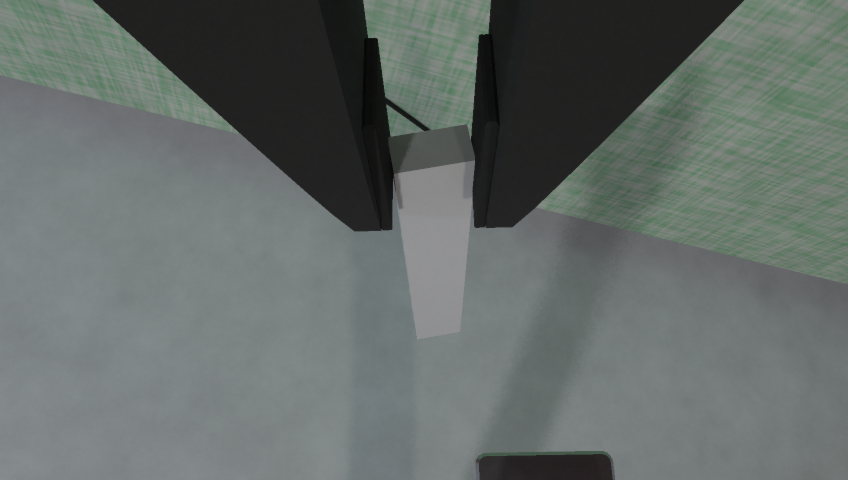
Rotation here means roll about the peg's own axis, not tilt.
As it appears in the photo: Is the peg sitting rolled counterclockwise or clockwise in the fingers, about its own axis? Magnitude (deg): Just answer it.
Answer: counterclockwise, 9°
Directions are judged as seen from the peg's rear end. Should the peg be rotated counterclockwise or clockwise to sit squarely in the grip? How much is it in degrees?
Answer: clockwise, 9°
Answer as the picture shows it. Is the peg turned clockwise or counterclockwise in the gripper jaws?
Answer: counterclockwise
